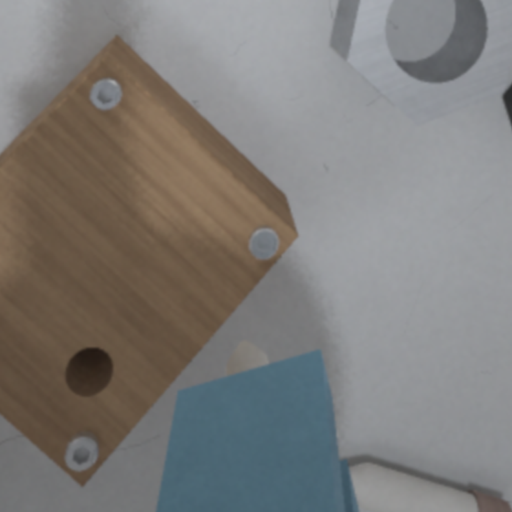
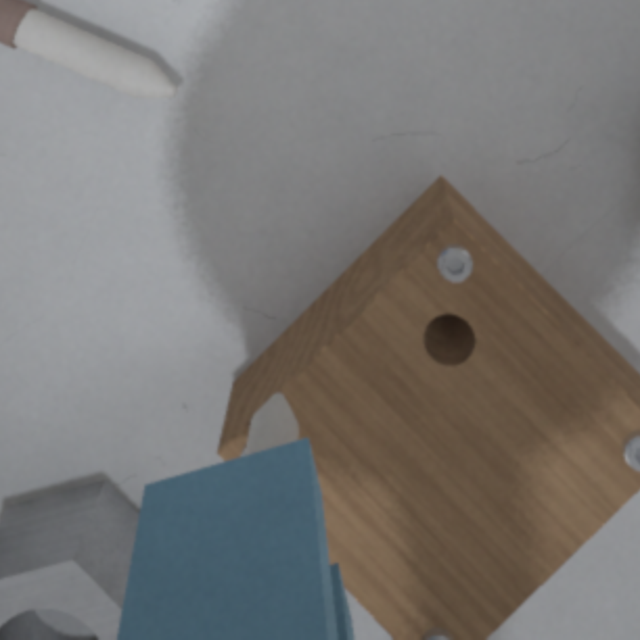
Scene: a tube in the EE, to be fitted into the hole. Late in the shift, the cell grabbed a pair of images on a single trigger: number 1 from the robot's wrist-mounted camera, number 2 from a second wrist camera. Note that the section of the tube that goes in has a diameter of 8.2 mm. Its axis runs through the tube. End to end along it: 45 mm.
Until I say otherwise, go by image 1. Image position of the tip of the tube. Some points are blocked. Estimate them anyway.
(244, 346)
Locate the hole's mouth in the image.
(89, 371)
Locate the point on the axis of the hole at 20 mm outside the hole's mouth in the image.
(73, 447)
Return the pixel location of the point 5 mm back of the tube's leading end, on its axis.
(246, 361)
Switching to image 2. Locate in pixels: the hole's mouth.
(449, 339)
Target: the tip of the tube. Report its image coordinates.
(278, 398)
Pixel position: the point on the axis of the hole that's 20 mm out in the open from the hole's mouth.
(464, 412)
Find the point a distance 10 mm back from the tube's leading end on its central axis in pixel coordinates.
(272, 440)
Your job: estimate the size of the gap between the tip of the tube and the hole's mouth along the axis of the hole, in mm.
8.2 mm
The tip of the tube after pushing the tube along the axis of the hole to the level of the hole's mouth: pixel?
(282, 369)
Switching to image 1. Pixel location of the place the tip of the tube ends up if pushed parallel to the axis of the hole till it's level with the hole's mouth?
(241, 321)
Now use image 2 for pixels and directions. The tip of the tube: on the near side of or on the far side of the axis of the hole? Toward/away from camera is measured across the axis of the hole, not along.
far side
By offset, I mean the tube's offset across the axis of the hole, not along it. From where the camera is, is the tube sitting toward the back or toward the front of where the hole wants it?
back
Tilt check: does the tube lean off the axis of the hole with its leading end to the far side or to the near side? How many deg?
near side, 2.4°
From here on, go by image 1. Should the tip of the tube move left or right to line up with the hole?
left
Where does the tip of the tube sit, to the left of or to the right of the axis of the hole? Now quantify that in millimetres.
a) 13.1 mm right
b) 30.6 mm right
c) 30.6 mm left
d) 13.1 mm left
b
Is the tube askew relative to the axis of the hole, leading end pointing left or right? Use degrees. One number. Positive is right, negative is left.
-0.5
